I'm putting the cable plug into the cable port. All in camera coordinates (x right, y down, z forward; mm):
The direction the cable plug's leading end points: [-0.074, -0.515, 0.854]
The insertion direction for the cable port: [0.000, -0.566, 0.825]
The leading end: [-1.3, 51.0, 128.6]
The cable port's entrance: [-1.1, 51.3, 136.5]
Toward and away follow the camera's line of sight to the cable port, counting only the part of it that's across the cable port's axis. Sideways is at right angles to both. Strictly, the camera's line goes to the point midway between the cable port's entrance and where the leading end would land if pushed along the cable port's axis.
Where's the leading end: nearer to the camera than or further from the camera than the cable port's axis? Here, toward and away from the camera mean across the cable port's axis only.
nearer
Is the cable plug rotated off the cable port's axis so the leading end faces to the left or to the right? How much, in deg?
left, 4°
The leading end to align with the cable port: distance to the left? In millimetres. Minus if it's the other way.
-0.2
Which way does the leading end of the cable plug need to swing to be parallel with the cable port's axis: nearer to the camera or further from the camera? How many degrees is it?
nearer, 3°
